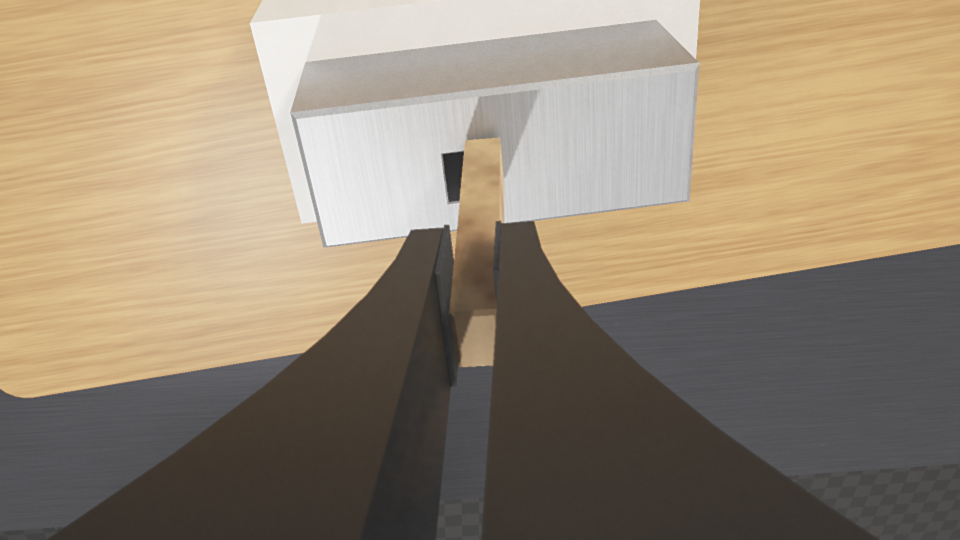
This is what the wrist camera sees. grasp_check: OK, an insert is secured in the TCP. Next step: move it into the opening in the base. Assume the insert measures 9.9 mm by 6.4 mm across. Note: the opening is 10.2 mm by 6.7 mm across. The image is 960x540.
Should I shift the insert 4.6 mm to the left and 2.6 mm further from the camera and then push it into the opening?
Not yet. Tilt the insert's tail end 7° to the right, pivoting on its tip. Then make that move, and slide it straight in.

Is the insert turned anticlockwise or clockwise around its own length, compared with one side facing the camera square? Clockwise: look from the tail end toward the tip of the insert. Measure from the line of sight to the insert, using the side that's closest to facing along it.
Anticlockwise

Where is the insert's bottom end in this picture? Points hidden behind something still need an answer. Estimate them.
(485, 161)

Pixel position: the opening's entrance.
(463, 177)

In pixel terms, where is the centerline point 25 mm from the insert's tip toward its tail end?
(482, 235)

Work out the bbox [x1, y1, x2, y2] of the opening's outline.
[442, 150, 483, 202]

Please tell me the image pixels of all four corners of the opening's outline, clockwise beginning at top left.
(442, 154), (478, 150), (483, 198), (448, 202)

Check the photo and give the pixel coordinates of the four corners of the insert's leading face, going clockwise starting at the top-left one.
(468, 141), (497, 139), (501, 180), (473, 182)

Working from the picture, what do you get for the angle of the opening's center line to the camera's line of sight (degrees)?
27

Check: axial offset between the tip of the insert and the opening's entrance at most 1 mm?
Yes

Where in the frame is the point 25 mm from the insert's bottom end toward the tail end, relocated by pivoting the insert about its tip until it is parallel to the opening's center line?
(500, 229)

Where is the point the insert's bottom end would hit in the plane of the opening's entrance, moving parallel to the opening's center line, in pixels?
(484, 160)

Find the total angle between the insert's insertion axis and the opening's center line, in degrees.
7
